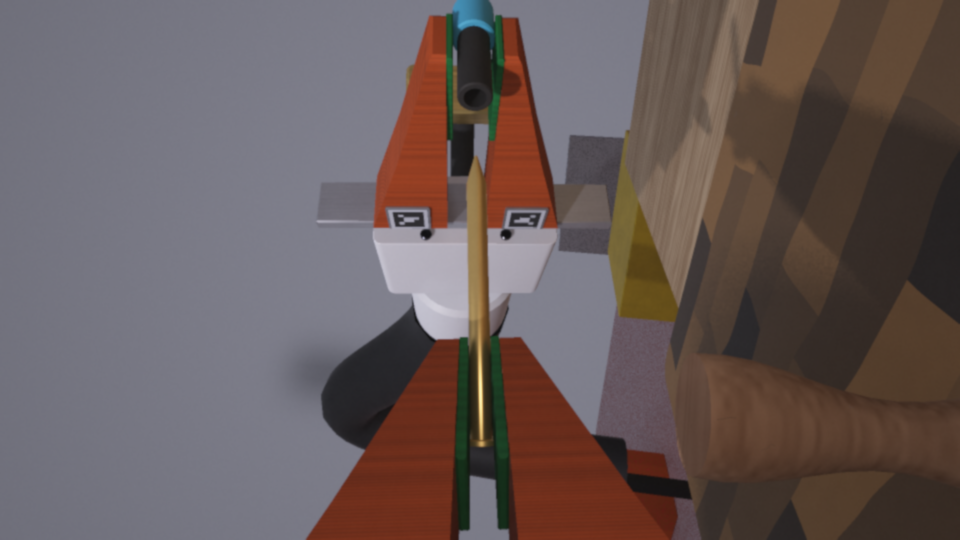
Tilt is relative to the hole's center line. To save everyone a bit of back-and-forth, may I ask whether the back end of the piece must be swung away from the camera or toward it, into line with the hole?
Toward

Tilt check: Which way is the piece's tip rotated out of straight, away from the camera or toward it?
The tip is rotated 19° toward the camera.

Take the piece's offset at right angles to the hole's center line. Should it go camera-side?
Yes.

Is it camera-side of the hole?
No.
